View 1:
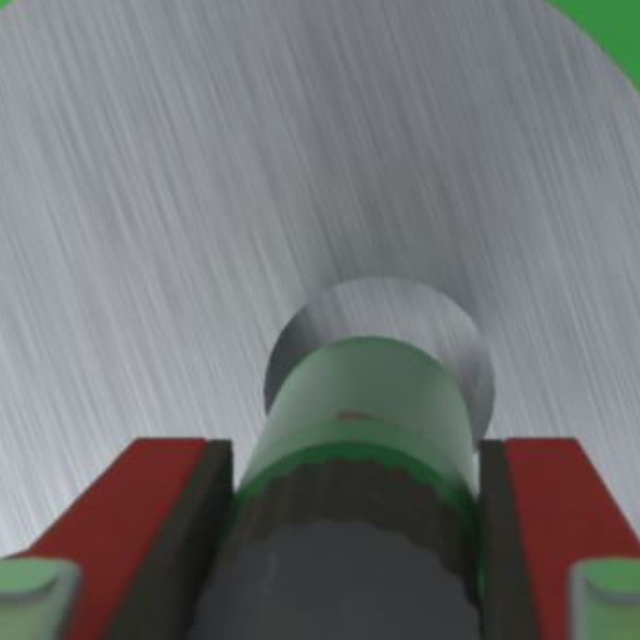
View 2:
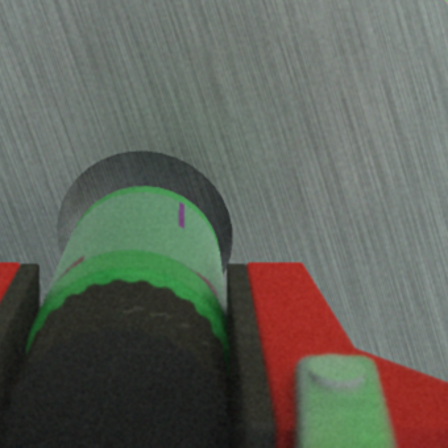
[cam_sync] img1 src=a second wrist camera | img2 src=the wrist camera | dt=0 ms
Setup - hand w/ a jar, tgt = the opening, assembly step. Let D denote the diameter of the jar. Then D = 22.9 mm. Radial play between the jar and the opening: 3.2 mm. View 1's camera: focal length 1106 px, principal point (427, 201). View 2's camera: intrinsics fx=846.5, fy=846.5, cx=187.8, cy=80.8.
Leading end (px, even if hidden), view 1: (370, 426)
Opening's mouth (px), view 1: (380, 391)
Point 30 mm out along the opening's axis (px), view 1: (393, 462)
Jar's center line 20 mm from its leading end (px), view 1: (360, 496)
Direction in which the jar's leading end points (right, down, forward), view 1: [0.00, -0.14, 0.99]
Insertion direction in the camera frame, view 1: [-0.08, -0.06, 0.99]
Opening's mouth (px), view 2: (144, 235)
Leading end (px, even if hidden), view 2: (144, 255)
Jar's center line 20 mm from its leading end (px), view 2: (136, 309)
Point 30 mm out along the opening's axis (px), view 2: (113, 326)
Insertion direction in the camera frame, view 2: [0.08, -0.22, 0.97]
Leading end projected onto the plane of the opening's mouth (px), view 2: (153, 227)
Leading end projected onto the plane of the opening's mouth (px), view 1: (368, 403)

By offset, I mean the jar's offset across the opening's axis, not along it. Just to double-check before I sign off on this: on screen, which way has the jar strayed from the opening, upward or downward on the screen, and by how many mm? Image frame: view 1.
Downward, 1.5 mm

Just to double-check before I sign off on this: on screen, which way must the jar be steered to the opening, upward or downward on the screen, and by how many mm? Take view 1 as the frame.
Upward, 1.5 mm

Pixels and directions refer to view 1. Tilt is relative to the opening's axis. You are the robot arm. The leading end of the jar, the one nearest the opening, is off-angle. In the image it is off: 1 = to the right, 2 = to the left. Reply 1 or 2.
1

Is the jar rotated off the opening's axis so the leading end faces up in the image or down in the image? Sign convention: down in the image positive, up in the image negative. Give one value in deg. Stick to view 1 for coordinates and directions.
-4.6

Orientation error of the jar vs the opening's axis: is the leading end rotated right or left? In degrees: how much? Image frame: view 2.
3.2° left

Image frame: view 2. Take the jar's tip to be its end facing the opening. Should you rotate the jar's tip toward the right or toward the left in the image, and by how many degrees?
Toward the right, 3.2°
